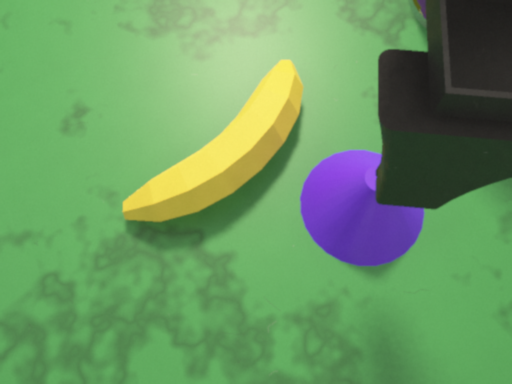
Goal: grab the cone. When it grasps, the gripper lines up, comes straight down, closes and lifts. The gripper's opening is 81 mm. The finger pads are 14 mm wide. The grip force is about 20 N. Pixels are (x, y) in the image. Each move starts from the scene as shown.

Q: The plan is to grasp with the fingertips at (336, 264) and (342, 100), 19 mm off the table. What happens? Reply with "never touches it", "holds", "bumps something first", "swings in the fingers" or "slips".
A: slips

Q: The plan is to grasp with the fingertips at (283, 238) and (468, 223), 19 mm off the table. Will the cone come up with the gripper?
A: No
